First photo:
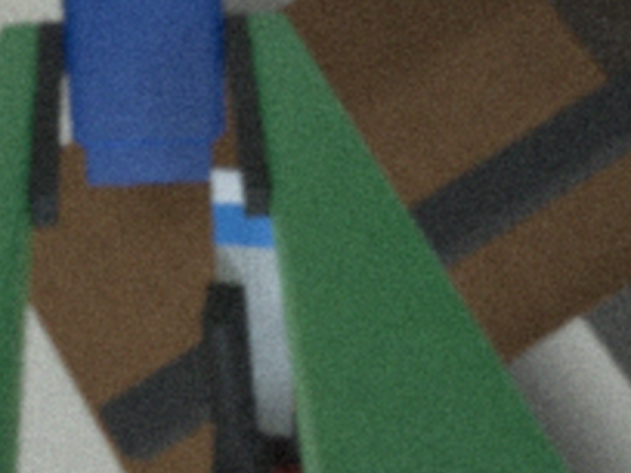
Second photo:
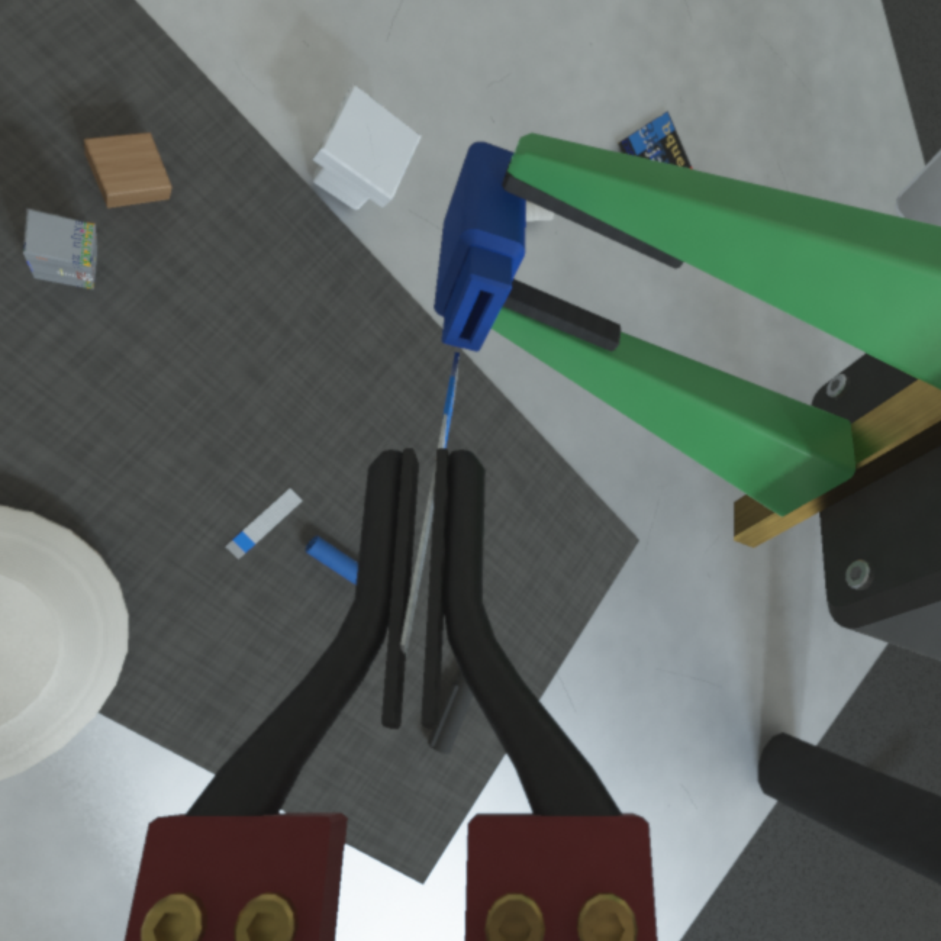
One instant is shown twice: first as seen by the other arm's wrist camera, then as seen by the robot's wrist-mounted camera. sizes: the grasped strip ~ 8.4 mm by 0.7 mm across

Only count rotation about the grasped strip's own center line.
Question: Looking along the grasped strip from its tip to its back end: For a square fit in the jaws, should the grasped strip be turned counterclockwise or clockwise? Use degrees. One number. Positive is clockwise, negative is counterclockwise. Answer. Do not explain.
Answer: 8.3
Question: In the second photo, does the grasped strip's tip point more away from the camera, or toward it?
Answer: away
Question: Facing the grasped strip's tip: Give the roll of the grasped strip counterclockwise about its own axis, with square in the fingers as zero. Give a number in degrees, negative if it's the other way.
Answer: 8.3
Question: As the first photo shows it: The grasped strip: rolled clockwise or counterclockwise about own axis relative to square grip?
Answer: counterclockwise
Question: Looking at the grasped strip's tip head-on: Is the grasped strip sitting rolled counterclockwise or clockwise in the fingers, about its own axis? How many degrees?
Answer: counterclockwise, 8.3°
